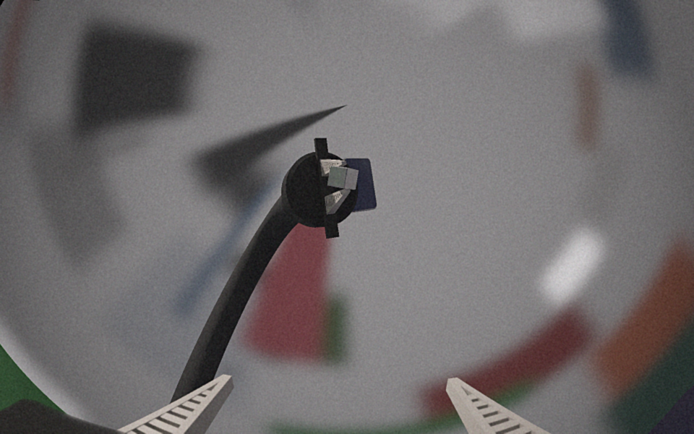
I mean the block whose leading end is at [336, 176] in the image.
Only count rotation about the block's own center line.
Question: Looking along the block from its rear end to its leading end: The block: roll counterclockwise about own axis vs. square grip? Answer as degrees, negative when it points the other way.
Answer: 19
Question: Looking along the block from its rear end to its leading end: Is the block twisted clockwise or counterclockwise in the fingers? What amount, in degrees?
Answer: counterclockwise, 19 degrees
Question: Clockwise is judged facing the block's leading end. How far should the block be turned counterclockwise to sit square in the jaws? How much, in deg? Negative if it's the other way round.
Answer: 19
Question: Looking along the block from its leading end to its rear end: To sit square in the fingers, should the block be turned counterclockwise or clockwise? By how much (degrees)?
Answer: counterclockwise, 19 degrees
